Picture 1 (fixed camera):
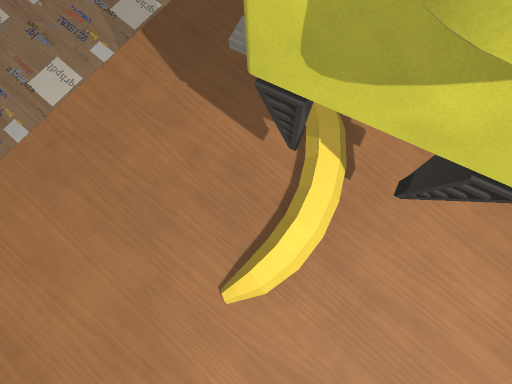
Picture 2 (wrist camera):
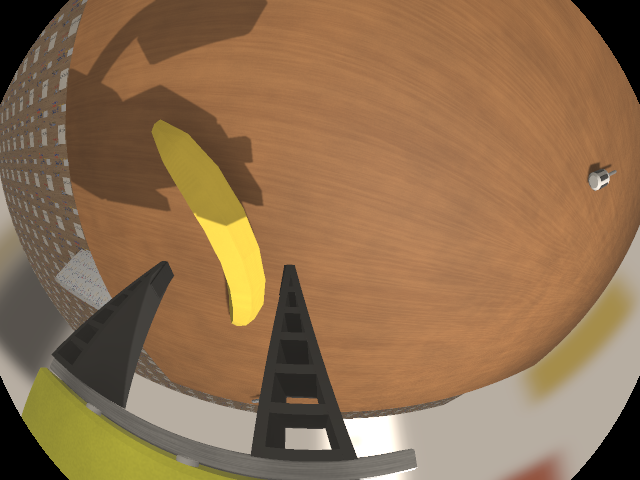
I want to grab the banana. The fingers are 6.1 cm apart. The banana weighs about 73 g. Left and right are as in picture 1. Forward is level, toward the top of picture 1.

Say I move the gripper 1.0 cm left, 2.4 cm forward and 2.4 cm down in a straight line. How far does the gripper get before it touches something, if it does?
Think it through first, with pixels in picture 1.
Path of the gripper's tip: [346, 166] to [320, 143]
Height above the table: 4.8 cm to 2.4 cm
Nothing is in the way.
Answer: All the way
